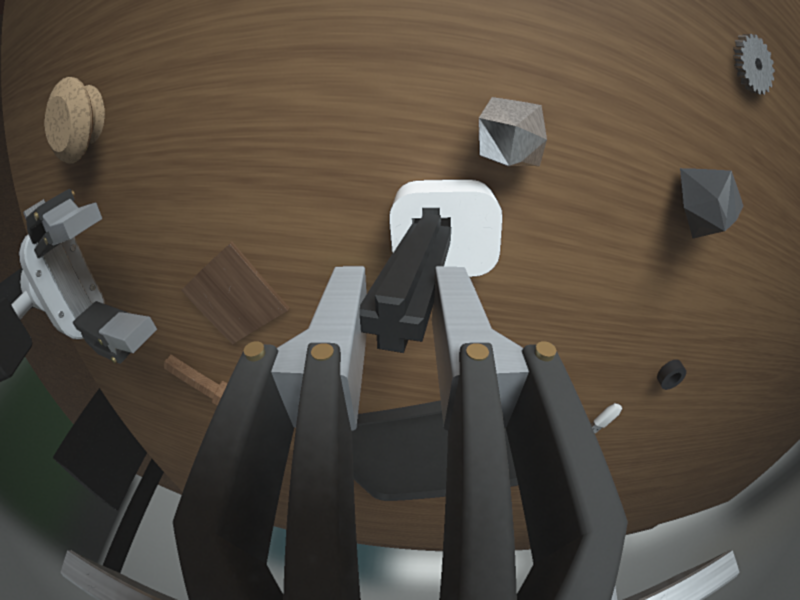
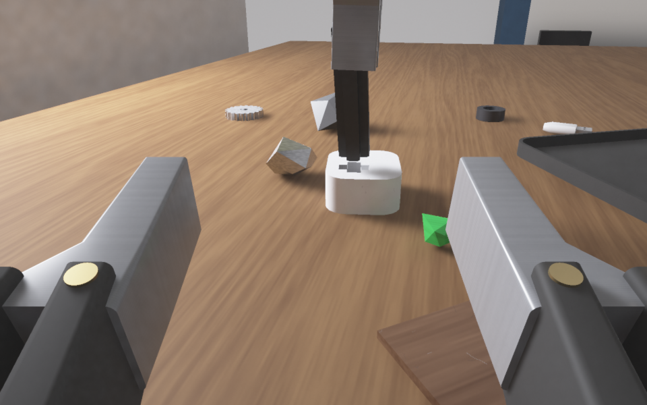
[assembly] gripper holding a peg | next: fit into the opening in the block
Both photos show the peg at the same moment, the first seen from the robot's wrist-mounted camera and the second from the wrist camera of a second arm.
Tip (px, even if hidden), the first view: (431, 232)
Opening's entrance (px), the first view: (431, 225)
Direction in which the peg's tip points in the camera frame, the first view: [0.23, -0.51, 0.83]
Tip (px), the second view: (354, 155)
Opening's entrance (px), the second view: (353, 167)
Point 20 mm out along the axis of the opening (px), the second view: (354, 133)
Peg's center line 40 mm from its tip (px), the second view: (351, 87)
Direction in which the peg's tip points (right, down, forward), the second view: [0.07, 0.84, 0.54]
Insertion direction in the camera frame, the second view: [0.01, 0.91, 0.41]
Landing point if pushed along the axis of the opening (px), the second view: (354, 167)
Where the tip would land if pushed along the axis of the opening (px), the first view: (431, 226)
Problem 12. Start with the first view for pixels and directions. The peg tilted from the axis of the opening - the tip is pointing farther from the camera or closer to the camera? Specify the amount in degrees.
Farther, 3°
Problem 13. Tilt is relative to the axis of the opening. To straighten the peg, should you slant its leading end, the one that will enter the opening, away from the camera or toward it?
toward
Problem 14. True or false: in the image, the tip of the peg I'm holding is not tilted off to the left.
True
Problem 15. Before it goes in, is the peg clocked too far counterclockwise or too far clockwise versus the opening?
clockwise
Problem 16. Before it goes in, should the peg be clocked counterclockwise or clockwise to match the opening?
counterclockwise
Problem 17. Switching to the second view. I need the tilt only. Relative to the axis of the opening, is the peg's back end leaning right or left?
Left
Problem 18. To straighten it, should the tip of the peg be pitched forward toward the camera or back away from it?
The tip should be pitched forward toward the camera.
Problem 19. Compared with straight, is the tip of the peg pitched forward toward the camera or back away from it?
The tip is pitched back away from the camera.
